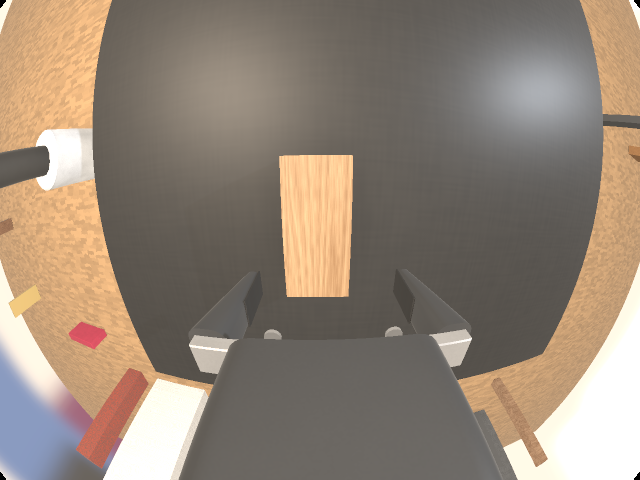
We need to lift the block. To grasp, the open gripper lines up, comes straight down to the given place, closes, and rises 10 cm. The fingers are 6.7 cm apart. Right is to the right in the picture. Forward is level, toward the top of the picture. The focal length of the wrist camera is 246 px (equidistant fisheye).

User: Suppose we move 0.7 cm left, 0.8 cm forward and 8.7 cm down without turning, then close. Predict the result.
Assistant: It's held firmly, and lifts cleanly.

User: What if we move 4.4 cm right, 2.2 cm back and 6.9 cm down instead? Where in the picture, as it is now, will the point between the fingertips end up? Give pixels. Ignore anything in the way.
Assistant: (380, 263)

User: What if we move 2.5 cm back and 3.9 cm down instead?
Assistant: (326, 287)

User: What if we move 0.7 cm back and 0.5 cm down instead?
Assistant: (327, 289)

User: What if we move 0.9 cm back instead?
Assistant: (327, 297)

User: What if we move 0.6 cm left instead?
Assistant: (317, 282)

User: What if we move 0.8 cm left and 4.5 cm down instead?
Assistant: (314, 248)

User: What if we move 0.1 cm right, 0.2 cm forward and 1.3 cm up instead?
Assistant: (331, 292)
